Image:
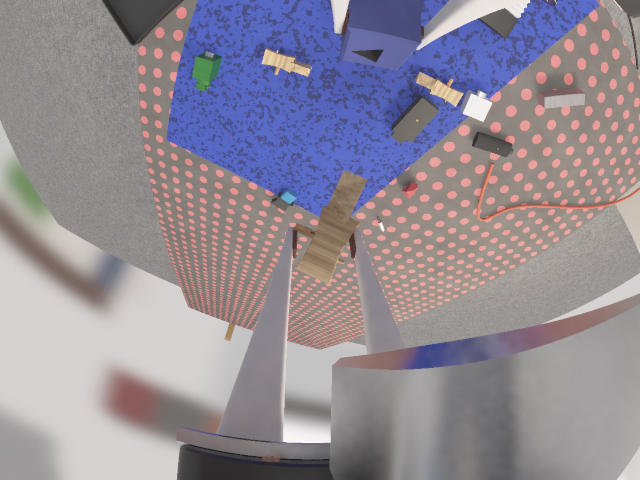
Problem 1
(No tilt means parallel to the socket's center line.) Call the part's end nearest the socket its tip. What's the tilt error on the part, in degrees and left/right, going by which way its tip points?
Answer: 18° right

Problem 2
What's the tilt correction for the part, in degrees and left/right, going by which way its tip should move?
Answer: 18° left

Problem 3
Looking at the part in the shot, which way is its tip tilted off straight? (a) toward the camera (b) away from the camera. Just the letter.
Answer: b
